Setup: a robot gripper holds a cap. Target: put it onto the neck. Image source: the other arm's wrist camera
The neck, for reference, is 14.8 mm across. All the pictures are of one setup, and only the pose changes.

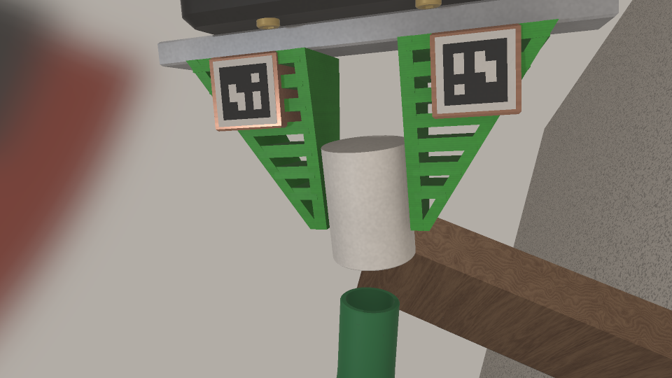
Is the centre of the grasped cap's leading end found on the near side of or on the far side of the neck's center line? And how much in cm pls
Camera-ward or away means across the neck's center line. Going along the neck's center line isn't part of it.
Far side, 0.21 cm
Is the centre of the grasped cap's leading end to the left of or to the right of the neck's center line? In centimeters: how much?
Right, 0.04 cm
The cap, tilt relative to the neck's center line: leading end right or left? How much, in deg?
Right, 7.5°
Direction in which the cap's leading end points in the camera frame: [0.10, 0.96, 0.26]
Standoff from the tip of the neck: 1.14 cm

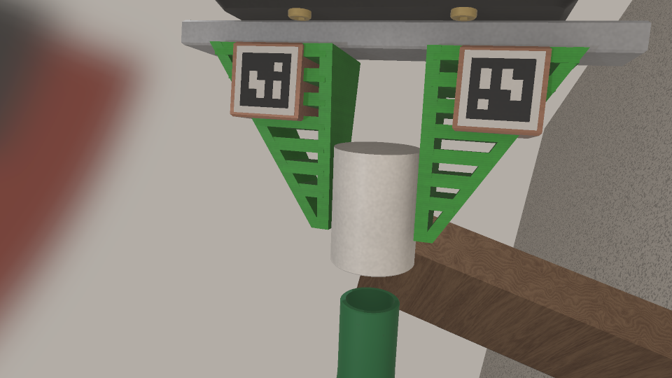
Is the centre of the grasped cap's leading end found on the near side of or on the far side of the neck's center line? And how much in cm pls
0.00 cm
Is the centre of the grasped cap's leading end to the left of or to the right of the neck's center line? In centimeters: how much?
0.00 cm
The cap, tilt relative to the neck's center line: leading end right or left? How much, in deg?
0.0°
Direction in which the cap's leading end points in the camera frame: [-0.03, 0.97, 0.23]
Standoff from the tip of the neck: 1.03 cm

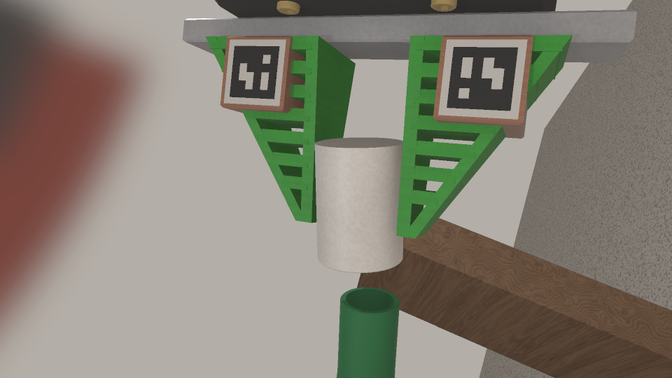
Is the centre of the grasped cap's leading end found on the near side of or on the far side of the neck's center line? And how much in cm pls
Near side, 0.19 cm
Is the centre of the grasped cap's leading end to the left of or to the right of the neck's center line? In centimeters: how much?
Left, 0.29 cm
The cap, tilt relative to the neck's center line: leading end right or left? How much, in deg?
Right, 2.9°
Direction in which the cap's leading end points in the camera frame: [0.02, 0.98, 0.21]
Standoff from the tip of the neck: 1.17 cm

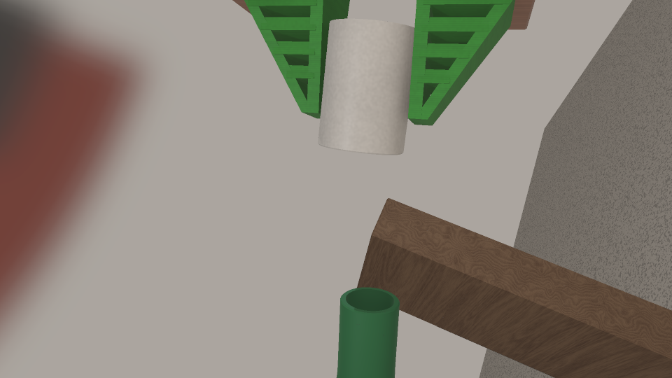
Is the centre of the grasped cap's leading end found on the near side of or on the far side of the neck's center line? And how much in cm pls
Far side, 0.27 cm
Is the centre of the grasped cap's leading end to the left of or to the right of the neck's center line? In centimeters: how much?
Left, 0.41 cm
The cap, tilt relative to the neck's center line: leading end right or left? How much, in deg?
Left, 3.9°
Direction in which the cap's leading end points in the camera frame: [-0.10, 0.98, 0.19]
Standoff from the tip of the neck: 3.73 cm

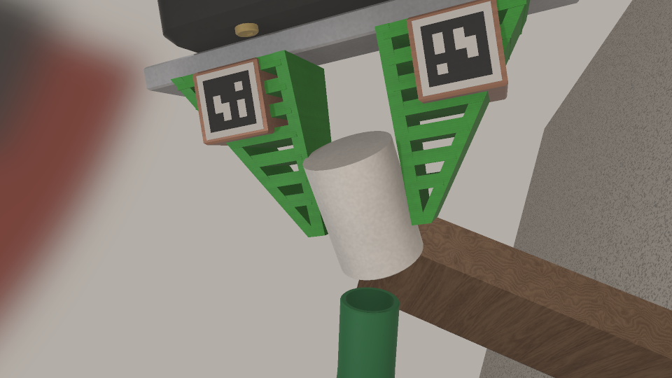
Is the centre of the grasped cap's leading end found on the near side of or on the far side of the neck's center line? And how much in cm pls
Near side, 0.17 cm
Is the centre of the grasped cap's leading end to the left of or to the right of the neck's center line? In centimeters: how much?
Right, 0.22 cm
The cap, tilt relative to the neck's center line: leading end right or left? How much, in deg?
Right, 18.9°
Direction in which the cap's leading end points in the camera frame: [0.31, 0.88, 0.36]
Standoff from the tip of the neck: 1.26 cm

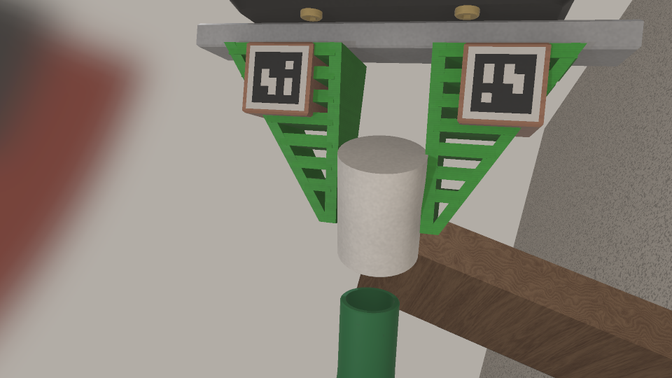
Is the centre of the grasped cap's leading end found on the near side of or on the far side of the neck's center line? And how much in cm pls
Far side, 0.54 cm
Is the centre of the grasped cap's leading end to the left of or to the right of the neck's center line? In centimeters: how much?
Right, 0.12 cm
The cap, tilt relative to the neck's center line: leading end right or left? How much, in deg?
Right, 0.3°
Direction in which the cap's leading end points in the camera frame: [0.00, 0.87, 0.49]
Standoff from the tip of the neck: 1.06 cm

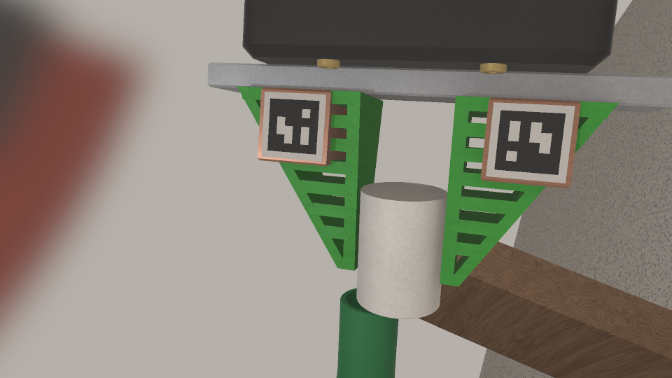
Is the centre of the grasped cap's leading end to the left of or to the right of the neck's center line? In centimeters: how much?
Right, 0.68 cm
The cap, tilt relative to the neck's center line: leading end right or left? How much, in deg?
Right, 0.6°
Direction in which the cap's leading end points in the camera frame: [-0.02, 0.98, 0.22]
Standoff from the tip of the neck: 0.04 cm

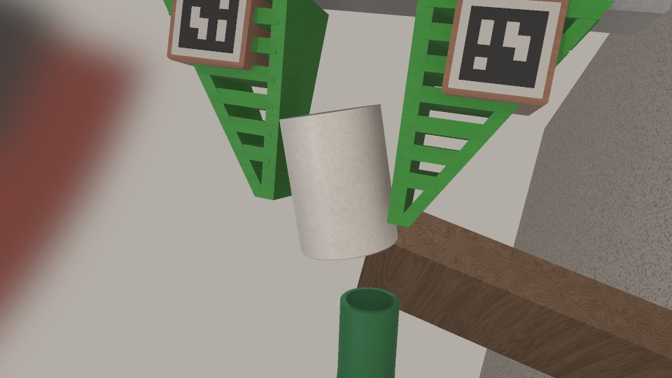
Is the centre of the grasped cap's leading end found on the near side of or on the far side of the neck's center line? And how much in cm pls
Near side, 1.52 cm
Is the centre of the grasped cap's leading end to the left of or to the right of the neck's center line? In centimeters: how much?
Left, 0.53 cm
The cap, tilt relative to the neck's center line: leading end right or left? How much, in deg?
Right, 10.5°
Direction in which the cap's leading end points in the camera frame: [0.15, 0.97, 0.17]
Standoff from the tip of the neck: 1.97 cm
